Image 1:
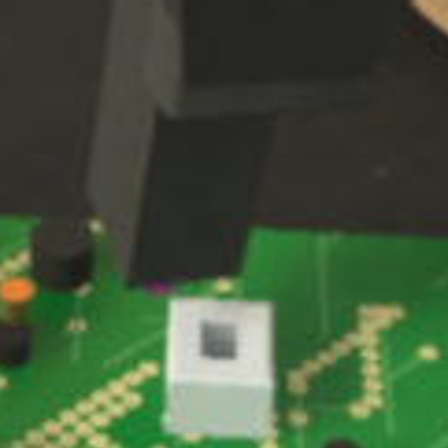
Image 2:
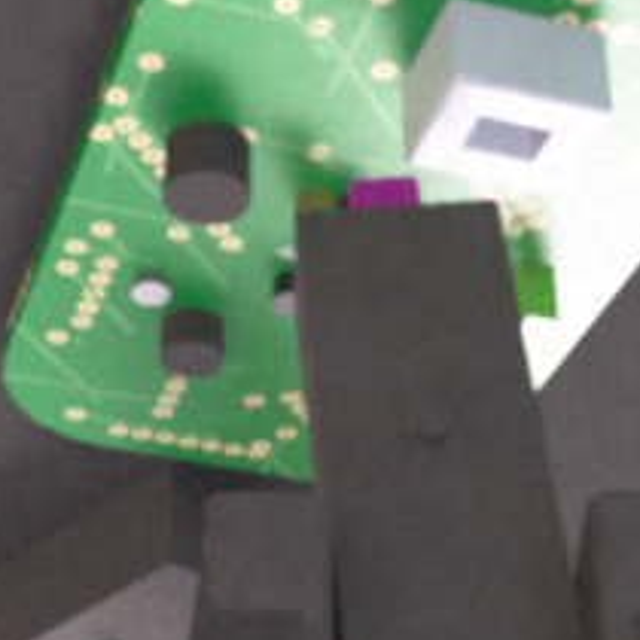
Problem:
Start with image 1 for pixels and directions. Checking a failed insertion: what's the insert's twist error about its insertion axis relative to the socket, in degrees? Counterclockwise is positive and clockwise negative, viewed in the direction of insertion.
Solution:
18°
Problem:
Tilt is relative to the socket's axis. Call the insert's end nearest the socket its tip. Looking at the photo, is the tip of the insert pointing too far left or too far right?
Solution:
It's pointing too far left.
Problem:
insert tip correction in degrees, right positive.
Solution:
5
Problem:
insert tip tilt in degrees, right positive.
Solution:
-5
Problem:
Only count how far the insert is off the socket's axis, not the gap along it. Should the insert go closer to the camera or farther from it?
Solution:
Closer
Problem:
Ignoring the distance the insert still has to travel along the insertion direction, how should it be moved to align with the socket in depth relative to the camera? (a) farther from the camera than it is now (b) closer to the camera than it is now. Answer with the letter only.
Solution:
b
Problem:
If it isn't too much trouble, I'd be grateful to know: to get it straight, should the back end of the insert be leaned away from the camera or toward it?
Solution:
Away
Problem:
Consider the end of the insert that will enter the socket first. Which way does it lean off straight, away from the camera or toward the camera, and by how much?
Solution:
Away from the camera, 4°
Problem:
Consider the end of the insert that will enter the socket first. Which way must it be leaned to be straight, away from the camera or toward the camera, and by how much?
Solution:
Toward the camera, 4°
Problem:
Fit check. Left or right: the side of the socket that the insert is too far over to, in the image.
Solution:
Left
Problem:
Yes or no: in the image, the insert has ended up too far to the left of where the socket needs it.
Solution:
Yes
